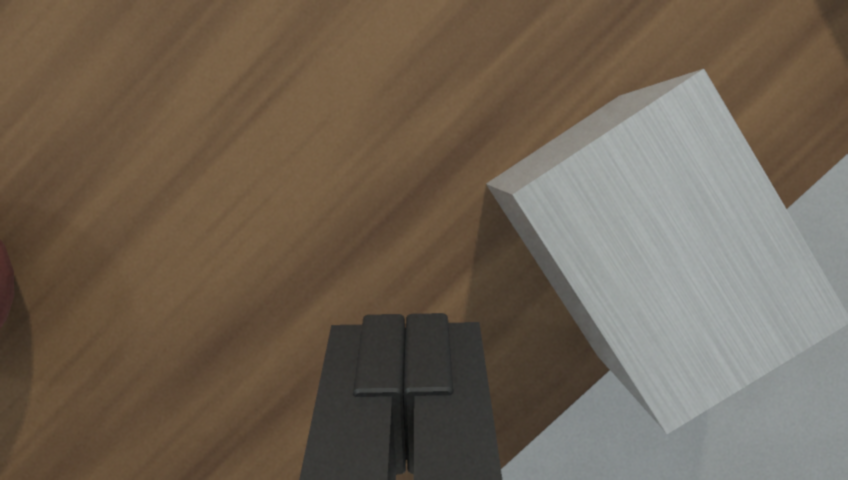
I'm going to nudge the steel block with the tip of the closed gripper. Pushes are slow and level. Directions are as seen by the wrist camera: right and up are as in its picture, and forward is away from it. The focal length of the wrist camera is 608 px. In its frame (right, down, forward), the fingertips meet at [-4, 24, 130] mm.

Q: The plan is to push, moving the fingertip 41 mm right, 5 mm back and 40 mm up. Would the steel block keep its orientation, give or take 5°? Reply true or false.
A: false

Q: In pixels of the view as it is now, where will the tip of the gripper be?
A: [608, 164]
